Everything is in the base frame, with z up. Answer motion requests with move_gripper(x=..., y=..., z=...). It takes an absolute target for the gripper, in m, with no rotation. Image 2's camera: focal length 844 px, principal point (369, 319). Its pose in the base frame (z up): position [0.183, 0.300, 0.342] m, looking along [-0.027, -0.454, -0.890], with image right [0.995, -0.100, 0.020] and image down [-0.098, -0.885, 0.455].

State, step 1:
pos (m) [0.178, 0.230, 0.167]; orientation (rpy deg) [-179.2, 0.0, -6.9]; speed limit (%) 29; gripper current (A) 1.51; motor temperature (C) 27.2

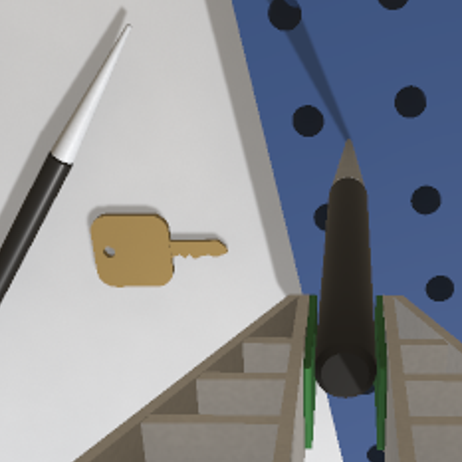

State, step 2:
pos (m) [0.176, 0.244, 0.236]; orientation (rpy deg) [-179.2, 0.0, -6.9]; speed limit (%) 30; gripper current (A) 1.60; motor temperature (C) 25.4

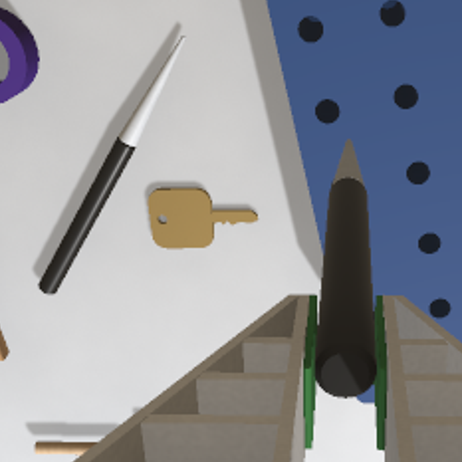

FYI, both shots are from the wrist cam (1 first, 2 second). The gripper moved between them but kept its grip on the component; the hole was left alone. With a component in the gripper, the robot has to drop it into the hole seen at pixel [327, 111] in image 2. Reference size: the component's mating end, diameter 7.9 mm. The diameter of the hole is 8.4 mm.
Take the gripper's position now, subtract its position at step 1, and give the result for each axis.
[-0.002, 0.014, 0.069]
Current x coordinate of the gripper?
0.176
